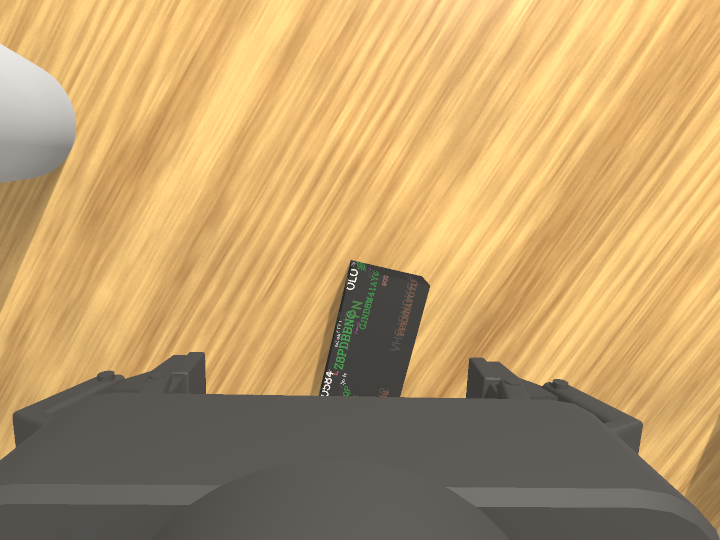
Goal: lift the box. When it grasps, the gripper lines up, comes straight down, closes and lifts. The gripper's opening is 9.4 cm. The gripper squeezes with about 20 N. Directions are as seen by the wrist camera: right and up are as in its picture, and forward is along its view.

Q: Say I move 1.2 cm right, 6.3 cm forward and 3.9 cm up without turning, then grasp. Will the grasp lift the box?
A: Yes

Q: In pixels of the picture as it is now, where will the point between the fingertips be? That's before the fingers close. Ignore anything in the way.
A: (367, 275)

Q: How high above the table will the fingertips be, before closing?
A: 0.4 cm
